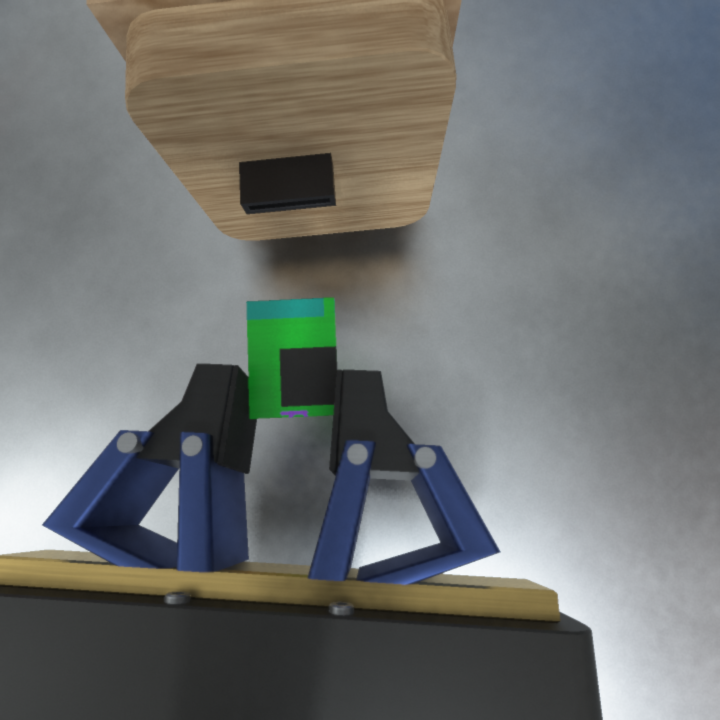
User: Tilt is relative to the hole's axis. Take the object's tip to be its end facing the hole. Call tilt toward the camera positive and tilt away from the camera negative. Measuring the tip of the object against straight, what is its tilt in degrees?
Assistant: +7°

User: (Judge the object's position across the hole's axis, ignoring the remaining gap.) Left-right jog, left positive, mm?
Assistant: -1.0 mm

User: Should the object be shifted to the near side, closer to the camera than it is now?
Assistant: No

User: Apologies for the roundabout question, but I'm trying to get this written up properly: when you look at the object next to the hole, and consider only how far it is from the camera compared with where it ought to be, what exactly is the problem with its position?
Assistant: It's too close to the camera
